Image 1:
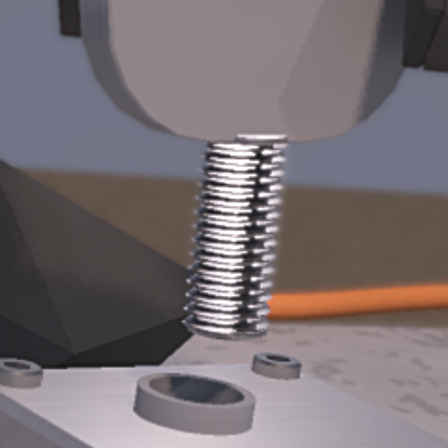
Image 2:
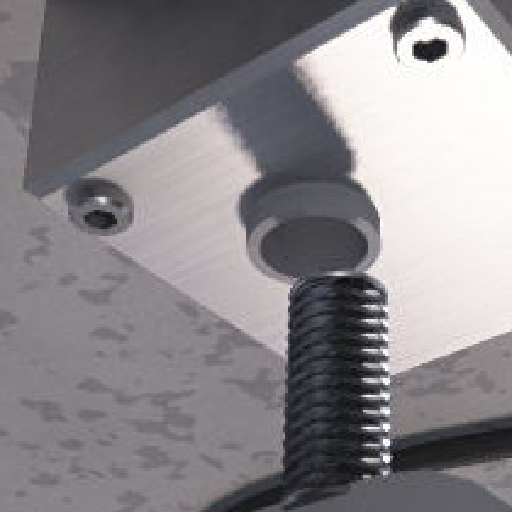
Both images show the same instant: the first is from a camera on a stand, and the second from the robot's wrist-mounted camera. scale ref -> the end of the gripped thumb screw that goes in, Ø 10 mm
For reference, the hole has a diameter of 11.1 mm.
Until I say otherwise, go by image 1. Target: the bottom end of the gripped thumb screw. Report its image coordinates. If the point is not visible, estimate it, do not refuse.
(225, 330)
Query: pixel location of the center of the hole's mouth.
(196, 390)
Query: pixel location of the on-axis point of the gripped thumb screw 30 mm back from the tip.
(252, 70)
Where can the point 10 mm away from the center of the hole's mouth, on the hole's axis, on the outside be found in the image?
(209, 305)
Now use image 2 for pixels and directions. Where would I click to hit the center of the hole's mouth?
(314, 248)
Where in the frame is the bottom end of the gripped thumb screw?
(338, 294)
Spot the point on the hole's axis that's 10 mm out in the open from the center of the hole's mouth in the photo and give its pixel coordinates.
(316, 332)
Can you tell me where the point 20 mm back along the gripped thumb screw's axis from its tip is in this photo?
(336, 482)
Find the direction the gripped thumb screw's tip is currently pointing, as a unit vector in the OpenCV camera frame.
[0.00, -0.85, 0.52]
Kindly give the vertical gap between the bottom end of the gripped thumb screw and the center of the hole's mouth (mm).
6.9 mm
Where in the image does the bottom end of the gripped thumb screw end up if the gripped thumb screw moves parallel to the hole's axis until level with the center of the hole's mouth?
(336, 237)
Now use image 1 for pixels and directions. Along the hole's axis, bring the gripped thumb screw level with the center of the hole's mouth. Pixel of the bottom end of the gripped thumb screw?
(216, 388)
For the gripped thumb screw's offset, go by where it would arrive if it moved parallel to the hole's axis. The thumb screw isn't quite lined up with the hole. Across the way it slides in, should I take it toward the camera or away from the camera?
toward
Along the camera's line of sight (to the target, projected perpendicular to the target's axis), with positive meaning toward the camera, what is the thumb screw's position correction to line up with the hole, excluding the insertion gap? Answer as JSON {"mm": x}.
{"mm": 2.0}
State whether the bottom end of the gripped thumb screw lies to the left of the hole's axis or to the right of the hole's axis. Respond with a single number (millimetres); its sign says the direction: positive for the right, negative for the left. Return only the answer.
2.2
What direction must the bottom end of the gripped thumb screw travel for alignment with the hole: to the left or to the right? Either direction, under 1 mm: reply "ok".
left
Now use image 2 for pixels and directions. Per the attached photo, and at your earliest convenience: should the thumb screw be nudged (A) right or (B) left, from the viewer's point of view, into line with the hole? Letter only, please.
B
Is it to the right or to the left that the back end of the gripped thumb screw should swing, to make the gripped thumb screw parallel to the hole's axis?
right
